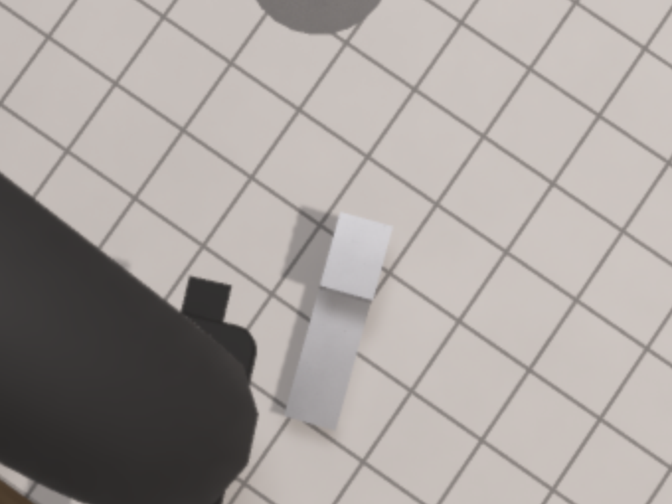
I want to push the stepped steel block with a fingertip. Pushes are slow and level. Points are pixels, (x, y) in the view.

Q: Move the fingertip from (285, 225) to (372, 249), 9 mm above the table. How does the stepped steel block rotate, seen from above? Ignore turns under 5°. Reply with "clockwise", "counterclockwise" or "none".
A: clockwise

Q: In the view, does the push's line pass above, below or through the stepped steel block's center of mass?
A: Above it

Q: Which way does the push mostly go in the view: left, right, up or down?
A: right
